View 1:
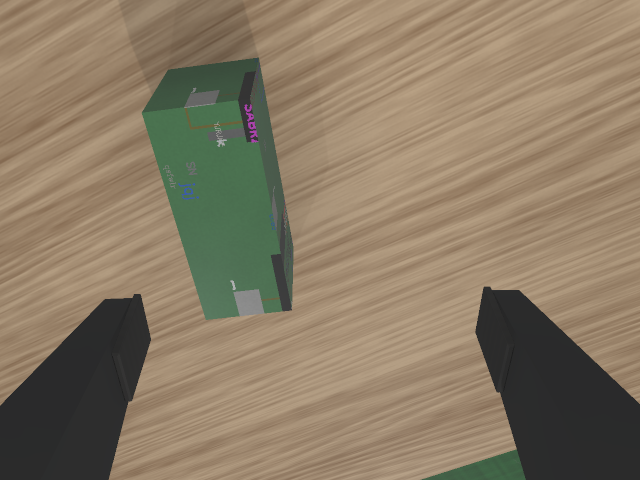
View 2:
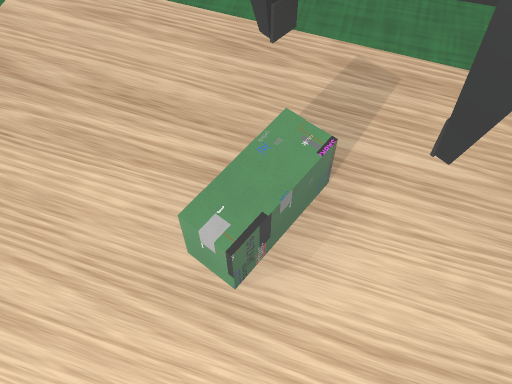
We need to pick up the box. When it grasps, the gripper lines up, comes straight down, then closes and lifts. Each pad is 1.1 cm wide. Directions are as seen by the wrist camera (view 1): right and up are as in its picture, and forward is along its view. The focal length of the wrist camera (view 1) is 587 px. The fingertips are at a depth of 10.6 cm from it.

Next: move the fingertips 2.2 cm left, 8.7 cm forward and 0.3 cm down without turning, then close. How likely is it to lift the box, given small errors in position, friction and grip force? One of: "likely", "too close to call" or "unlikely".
too close to call

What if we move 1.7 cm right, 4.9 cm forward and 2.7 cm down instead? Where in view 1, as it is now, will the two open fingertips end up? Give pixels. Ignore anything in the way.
(264, 393) and (491, 387)

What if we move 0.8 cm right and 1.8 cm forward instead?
(210, 305) and (494, 299)
